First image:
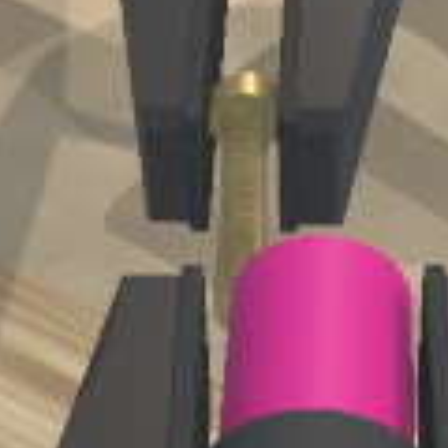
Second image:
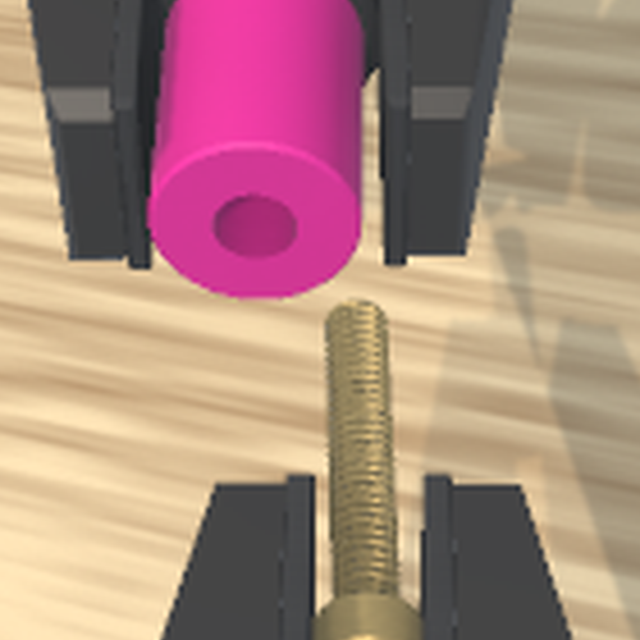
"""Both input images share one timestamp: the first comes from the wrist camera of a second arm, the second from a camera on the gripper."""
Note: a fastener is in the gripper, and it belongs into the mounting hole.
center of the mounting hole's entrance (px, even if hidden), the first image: (321, 301)
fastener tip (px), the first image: (239, 315)
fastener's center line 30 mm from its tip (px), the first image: (245, 122)
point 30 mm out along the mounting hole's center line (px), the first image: (328, 102)
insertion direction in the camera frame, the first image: [-0.03, 0.69, -0.72]
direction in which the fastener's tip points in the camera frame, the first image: [0.01, 0.69, -0.72]
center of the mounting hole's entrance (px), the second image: (255, 227)
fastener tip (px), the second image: (356, 319)
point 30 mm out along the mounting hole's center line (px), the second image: (239, 528)
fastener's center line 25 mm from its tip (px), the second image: (365, 571)
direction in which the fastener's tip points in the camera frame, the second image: [-0.03, -0.80, 0.59]
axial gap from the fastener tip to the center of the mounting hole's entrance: 4 mm
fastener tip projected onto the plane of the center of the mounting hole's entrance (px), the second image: (356, 282)
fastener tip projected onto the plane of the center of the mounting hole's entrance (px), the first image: (236, 345)
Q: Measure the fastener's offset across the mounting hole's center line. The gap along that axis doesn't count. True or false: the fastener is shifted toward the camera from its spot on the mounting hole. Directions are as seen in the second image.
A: False
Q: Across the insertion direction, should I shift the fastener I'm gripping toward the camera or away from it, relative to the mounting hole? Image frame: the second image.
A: I should shift it toward the camera.
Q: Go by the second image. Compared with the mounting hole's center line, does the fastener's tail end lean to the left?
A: no
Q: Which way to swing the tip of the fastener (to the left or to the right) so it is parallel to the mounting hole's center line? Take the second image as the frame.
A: right
